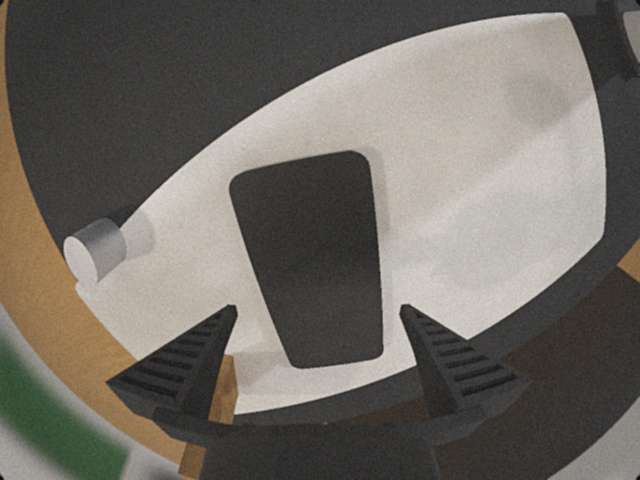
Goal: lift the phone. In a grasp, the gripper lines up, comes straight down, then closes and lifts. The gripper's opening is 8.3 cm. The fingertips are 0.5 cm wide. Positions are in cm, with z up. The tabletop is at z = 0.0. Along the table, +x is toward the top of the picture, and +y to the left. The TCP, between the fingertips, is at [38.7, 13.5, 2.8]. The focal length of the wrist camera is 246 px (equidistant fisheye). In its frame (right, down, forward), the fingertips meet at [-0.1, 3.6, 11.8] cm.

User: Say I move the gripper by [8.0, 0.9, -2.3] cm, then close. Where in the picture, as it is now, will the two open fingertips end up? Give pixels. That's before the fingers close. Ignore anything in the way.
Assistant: [214, 144] and [387, 141]

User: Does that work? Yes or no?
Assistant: No

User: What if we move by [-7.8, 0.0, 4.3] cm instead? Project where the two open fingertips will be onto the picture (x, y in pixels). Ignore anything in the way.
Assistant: [251, 443] and [386, 442]

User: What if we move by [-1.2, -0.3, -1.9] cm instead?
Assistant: [253, 305] and [391, 304]

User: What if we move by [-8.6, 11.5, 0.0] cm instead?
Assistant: [139, 371] and [222, 390]

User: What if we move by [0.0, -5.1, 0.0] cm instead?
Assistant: [338, 311] and [478, 301]
